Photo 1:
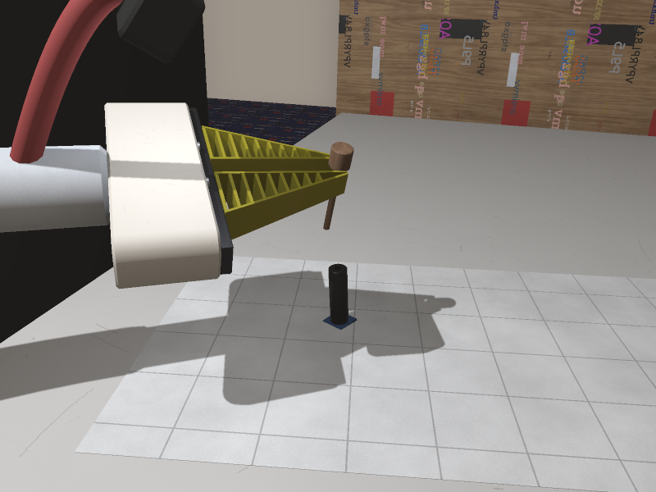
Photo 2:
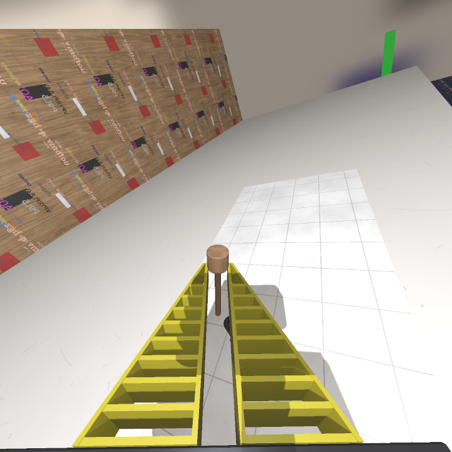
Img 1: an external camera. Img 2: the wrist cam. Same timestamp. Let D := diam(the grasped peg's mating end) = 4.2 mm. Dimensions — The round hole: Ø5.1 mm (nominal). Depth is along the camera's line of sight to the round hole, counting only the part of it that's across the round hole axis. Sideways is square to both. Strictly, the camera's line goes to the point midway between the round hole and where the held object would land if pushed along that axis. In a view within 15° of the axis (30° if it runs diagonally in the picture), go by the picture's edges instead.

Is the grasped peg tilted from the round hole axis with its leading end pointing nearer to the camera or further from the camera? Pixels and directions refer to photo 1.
further

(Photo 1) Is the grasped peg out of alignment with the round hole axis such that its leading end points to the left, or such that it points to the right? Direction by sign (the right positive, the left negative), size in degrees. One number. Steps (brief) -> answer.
Leading end at (326, 228)
50 mm back along its center line: (339, 164)
If it were straight, that would be at (323, 154)
The difference has a component of 15.9 px to the right
At about 1.67 px/mm, that's 15.9 / 1.67 = 9.5 mm
Its rear end leans asin(9.5 / 50) = 11° that way, so its leading end points to the left
Answer: -11

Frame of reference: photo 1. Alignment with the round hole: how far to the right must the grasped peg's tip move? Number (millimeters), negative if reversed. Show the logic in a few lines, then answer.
Leading end at (326, 228), round hole at (337, 268)
Gap along the axis ≈ 29.7 mm
Pushed straight in, it lands at (327, 268)
Its miss has a component of 9.7 px to the left
Scale that way ≈ 1.49 px/mm
Offset = 9.7 / 1.49 = 6.5 mm
Answer: +6.5

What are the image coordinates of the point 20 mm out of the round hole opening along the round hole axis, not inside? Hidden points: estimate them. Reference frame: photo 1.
(336, 241)

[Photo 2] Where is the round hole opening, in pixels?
(230, 322)

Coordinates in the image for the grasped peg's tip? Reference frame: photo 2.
(218, 313)

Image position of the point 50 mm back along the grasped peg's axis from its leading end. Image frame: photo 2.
(217, 265)

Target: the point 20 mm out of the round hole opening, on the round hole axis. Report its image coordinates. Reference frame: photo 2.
(224, 311)

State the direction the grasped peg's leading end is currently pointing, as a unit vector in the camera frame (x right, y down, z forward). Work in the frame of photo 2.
[0.00, 0.85, 0.53]

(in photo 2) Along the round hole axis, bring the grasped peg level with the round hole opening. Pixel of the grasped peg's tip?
(228, 330)

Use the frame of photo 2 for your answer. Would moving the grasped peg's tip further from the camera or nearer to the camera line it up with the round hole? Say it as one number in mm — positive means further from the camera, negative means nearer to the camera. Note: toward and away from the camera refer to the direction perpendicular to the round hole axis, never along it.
+4.3

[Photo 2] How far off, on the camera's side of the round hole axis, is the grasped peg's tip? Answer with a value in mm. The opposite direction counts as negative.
+4.3
